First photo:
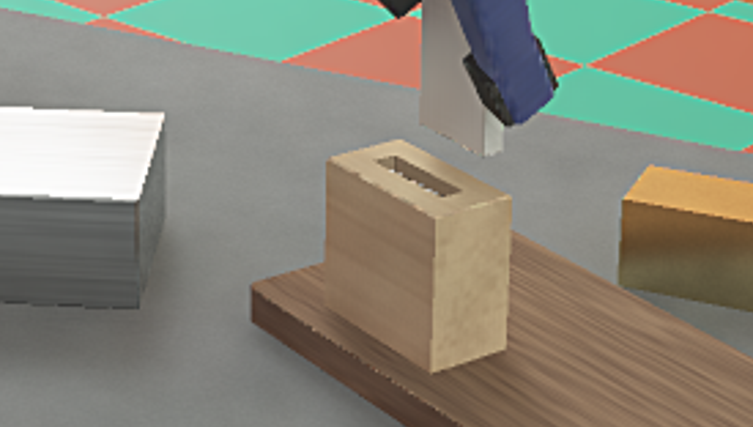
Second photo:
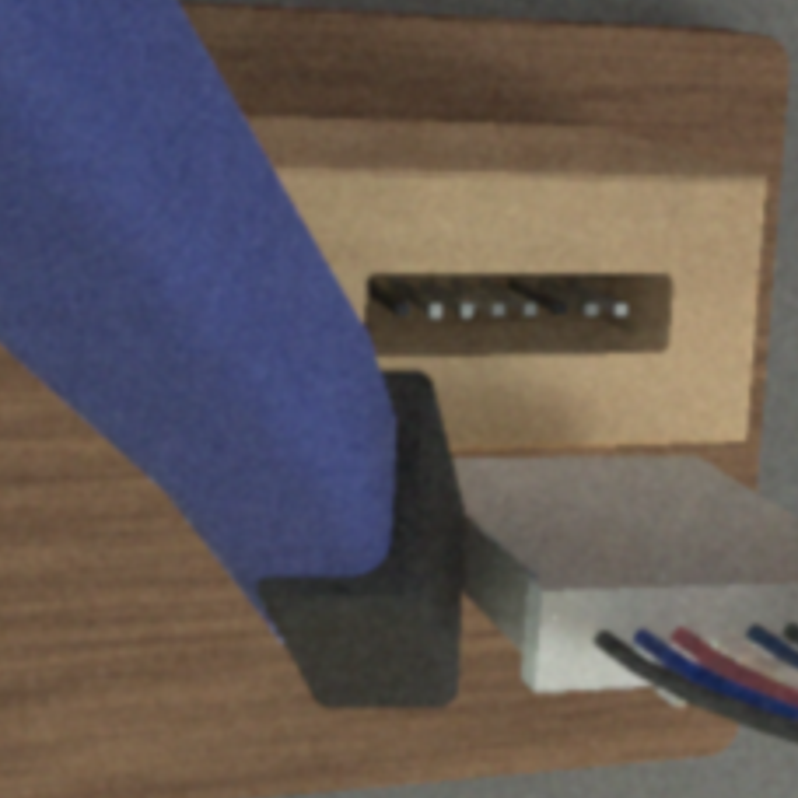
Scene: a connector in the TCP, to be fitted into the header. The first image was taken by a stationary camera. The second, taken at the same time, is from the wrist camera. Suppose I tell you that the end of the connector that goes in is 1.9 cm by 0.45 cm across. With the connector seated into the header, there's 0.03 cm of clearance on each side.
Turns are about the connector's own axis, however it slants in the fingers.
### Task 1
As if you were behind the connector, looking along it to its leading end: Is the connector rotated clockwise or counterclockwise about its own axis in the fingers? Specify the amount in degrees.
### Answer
Clockwise, 6 degrees

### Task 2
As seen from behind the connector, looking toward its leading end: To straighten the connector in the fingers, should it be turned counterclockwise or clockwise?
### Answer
Counterclockwise
